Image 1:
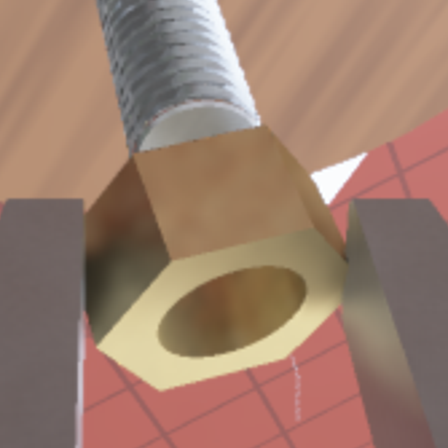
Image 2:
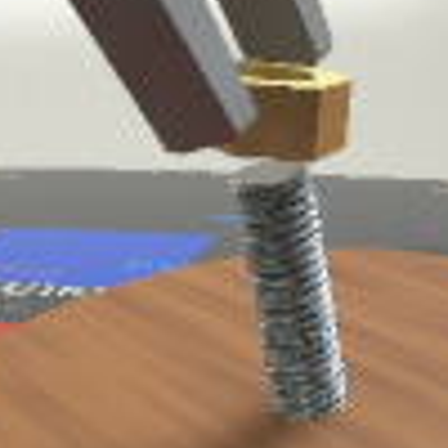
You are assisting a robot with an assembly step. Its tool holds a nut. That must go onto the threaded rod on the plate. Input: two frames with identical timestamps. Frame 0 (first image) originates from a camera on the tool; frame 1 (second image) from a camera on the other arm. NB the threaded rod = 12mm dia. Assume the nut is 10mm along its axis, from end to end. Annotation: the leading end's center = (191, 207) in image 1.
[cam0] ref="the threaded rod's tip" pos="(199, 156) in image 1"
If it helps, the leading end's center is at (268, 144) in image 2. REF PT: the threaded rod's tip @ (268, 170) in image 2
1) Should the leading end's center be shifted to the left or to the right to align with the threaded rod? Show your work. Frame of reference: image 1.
Leading end at (191, 207), threaded rod at (199, 156)
Gap along the axis ≈ 4.5 mm
Pushed straight on, it lands at (182, 172)
Its miss has a component of 21.1 px to the left
Scale that way ≈ 11.59 px/mm
Offset = 21.1 / 11.59 = 1.8 mm
Final answer: right

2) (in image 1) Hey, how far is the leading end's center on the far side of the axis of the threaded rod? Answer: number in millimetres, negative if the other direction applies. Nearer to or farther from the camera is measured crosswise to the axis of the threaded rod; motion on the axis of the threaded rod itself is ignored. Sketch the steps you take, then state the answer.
Image 1: leading end at (191, 207), threaded rod at (199, 156)
Image 2: leading end at (268, 144), threaded rod at (268, 170)
Let g be the gap along the axis, d the offset away from image 1's camera, and s the offset to the right in image 1
s ≈ -1.8 mm
In image 1 it looks 3.9 mm out along the axis: 0.67 g + 0.74 d + 0.01 s = 3.9
In image 2 it looks 3.7 mm out along the axis: 0.96 g - 0.08 d + 0.26 s = 3.7
Solving: g = 4.4 mm, d = 1.3 mm
Final answer: 1.3

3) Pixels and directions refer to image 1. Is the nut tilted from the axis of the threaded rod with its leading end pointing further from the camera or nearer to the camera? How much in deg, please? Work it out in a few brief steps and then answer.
If it were straight, the nut would be seen about 44° from end-on
It's seen about 58° from end-on
Its rear end leans 58 - 44 = 14° further from the camera, so its leading end points nearer to the camera
Final answer: nearer, 14°

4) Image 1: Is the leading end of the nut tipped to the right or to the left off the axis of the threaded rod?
left
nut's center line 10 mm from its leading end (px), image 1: (231, 311)
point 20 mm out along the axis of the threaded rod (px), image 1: (251, 335)
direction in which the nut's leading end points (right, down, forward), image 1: [-0.27, -0.66, 0.70]
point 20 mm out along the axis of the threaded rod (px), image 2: (241, 35)
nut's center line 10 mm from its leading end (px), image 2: (273, 74)
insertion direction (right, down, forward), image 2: [0.24, 0.89, 0.38]
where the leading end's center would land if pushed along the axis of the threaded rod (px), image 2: (273, 173)

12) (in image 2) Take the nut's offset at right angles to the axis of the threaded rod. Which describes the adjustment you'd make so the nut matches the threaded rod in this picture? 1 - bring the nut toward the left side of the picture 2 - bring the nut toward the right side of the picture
1

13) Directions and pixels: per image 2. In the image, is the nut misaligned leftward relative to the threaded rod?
No
